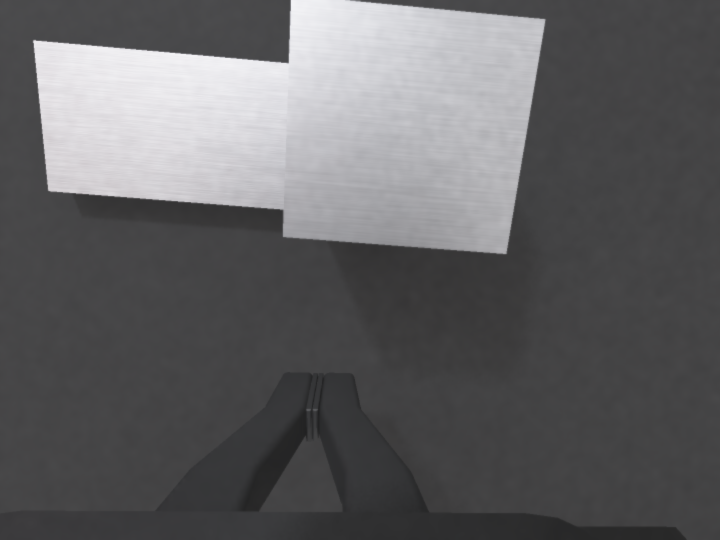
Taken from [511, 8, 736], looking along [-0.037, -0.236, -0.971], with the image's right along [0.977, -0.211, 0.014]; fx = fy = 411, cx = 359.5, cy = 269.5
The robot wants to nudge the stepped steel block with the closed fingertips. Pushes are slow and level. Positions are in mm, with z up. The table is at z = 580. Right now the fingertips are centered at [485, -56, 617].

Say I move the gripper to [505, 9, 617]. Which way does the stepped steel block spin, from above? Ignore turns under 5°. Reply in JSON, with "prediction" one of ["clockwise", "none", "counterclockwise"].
{"prediction": "none"}
